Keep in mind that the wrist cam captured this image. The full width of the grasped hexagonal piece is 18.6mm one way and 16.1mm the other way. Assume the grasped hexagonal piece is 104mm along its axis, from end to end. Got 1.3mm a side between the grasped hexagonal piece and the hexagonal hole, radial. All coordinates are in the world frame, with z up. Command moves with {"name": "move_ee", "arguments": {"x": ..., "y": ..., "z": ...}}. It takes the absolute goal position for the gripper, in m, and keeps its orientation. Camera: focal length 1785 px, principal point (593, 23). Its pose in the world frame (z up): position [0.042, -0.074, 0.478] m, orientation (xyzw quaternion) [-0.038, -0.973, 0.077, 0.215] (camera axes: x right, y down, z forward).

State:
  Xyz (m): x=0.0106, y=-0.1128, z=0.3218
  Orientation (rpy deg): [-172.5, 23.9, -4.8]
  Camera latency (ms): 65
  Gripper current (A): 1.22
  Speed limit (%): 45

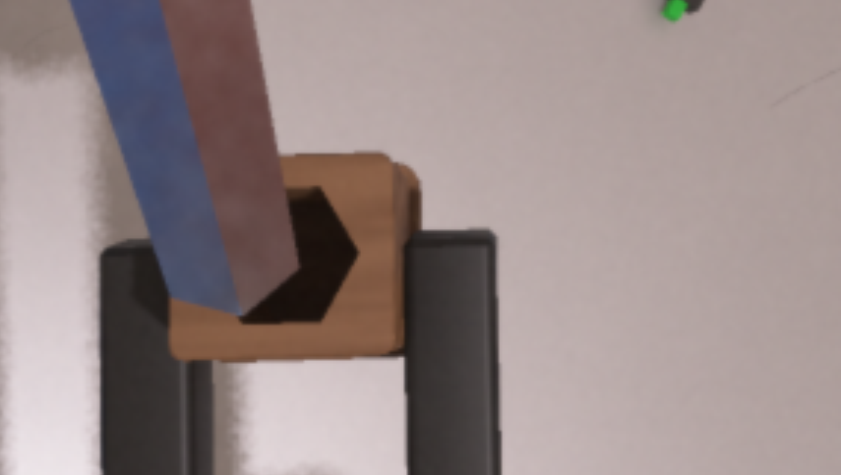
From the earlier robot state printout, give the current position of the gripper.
x=0.0106, y=-0.1128, z=0.3218
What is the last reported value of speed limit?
45%
